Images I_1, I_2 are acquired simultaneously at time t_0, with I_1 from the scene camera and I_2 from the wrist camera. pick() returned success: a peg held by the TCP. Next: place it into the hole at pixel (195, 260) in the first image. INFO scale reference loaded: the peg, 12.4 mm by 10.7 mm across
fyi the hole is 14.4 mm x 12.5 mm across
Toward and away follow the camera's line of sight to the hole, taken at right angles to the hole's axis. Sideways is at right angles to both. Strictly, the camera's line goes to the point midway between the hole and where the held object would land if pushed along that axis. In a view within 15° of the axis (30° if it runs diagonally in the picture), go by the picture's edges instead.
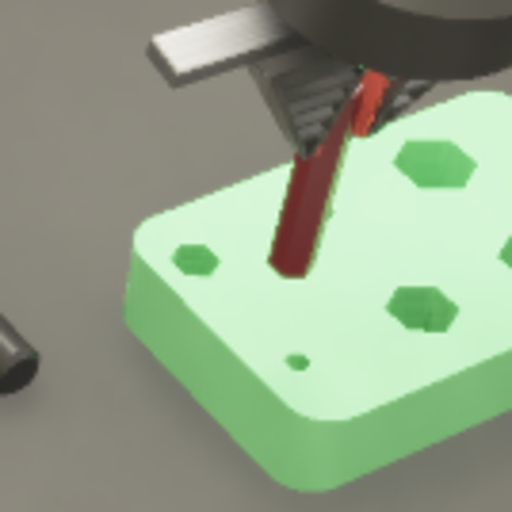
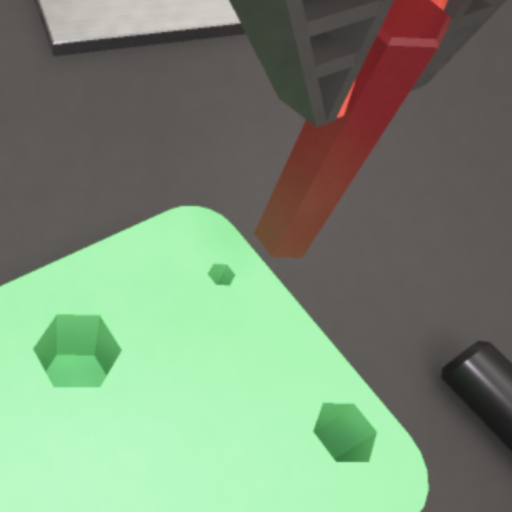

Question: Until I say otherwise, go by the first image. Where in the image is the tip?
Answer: [289, 267]
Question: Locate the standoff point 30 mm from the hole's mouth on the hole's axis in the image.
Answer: [211, 175]
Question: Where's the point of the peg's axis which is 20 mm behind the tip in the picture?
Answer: [307, 204]
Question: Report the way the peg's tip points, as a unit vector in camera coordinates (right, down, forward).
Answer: [-0.03, 0.72, 0.70]
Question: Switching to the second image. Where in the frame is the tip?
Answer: [282, 236]
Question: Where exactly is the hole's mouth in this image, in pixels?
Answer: [345, 431]
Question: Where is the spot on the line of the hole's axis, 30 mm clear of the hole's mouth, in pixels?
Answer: [414, 382]
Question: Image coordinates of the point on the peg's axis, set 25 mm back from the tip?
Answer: [323, 162]
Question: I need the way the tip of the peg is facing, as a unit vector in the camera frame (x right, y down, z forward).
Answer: [-0.03, 0.52, 0.85]
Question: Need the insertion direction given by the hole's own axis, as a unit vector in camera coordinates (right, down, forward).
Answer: [-0.08, 0.58, 0.81]
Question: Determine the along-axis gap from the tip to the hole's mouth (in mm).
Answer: 27.1 mm
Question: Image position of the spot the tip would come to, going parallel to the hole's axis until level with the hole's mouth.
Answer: [247, 298]
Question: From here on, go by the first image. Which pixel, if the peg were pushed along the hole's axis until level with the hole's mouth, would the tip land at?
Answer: [271, 343]
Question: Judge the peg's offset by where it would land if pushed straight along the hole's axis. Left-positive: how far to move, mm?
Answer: 24.1 mm
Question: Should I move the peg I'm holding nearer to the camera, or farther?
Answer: I should move it farther.
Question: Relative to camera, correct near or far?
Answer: Far
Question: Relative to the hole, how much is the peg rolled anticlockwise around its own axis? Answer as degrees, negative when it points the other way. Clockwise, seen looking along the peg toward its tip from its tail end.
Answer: -3
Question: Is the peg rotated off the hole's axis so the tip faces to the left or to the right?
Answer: Left
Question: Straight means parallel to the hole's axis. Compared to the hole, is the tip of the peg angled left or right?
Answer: Left.
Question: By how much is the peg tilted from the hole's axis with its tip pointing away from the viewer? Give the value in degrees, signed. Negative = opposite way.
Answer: -5
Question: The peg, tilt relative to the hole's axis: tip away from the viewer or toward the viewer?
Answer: Toward
